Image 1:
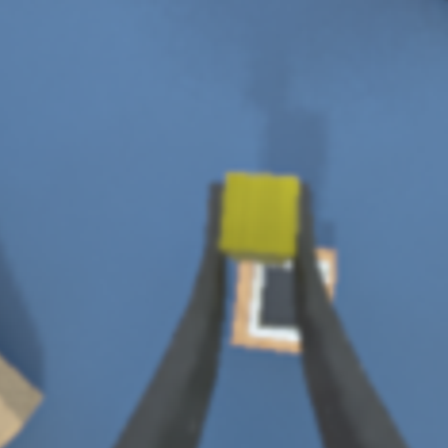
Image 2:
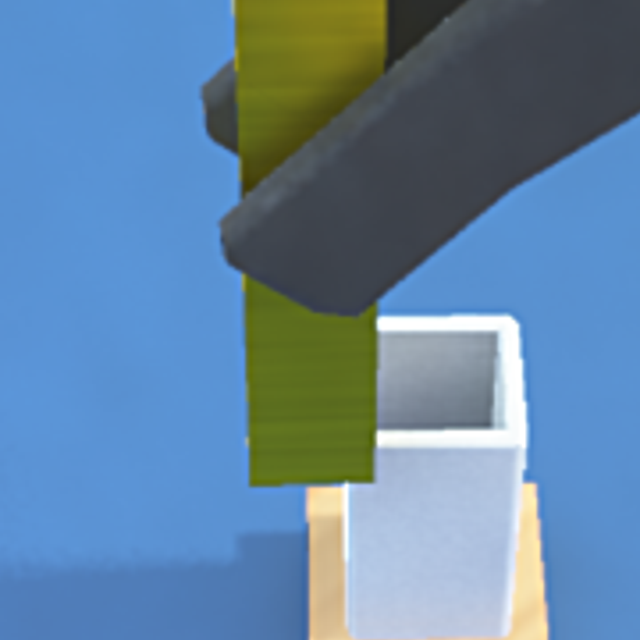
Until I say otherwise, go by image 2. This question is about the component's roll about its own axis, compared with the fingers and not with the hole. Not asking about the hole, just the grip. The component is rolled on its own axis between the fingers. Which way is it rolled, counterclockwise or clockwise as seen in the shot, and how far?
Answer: Clockwise, 4°

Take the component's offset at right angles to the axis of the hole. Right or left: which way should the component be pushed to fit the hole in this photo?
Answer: It should be pushed to the right.

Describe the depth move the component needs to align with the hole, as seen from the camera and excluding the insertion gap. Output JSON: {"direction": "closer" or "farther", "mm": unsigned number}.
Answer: {"direction": "farther", "mm": 7.3}

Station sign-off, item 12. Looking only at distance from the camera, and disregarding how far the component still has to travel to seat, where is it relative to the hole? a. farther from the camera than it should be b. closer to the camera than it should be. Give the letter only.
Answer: b
